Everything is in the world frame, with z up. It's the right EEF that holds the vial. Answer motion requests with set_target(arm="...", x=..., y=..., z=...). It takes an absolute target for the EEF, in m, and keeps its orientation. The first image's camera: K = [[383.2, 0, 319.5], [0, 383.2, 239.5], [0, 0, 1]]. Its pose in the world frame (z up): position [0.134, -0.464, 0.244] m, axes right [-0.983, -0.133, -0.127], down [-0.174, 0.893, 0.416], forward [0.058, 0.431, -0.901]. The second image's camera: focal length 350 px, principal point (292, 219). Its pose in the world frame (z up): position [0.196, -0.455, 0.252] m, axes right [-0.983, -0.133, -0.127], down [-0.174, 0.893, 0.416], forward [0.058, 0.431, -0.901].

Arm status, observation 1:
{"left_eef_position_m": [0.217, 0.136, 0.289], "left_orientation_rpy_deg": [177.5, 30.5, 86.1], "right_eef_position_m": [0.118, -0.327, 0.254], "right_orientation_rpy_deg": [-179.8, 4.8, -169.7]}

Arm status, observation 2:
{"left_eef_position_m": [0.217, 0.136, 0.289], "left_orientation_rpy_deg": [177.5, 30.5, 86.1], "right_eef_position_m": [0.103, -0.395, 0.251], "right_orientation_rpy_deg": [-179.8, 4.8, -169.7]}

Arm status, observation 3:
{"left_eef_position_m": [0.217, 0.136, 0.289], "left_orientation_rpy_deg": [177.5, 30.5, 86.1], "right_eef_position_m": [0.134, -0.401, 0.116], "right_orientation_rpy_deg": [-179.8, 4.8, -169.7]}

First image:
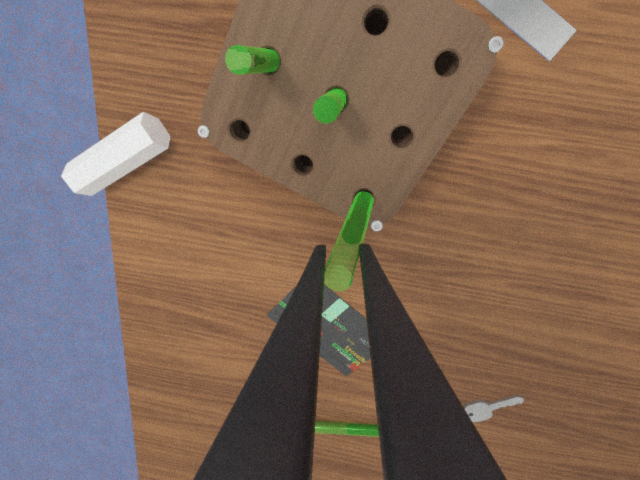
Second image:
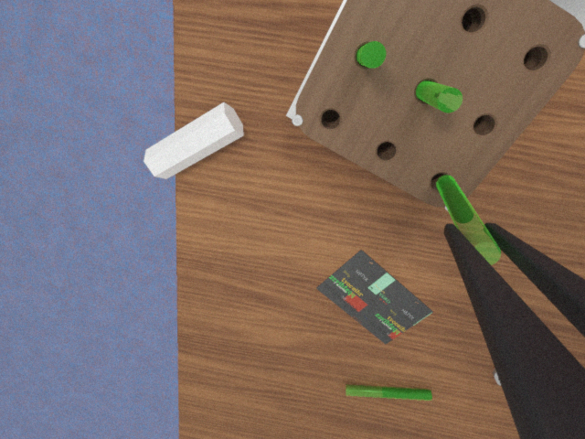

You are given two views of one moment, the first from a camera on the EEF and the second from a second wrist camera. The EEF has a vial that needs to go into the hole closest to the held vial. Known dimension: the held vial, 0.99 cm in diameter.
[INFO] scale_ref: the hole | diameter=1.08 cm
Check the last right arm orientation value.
[-179.8, 4.8, -169.7]
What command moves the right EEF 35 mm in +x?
set_target(arm="right", x=0.169, y=-0.401, z=0.116)
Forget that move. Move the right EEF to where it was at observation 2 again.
set_target(arm="right", x=0.103, y=-0.395, z=0.251)
